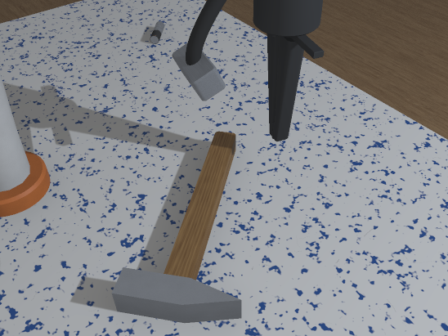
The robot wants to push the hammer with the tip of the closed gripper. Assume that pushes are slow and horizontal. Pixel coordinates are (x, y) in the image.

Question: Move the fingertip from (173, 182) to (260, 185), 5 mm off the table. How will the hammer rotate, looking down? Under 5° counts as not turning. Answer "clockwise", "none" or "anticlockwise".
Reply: clockwise
